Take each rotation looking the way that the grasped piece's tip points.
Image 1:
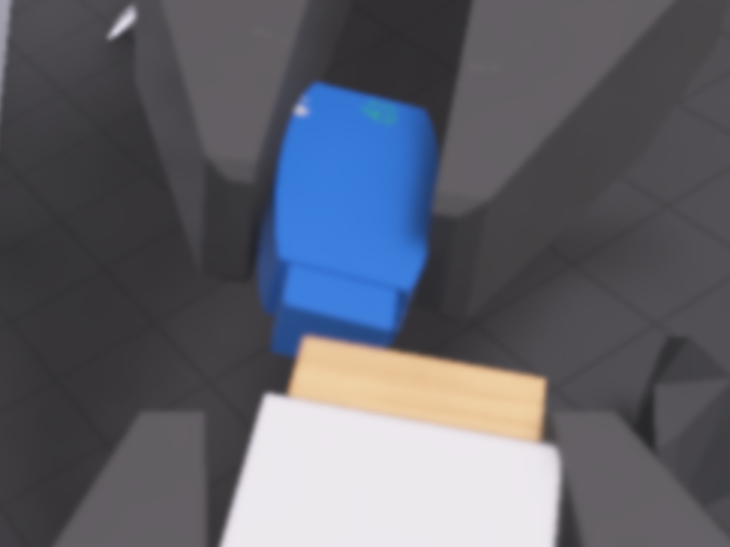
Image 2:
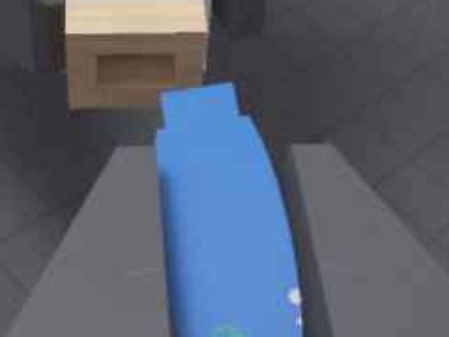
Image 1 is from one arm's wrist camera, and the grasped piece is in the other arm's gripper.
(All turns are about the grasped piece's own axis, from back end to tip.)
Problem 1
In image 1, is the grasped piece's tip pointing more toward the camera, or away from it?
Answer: toward
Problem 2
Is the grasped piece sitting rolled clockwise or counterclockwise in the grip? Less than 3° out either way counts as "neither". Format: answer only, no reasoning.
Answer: counterclockwise
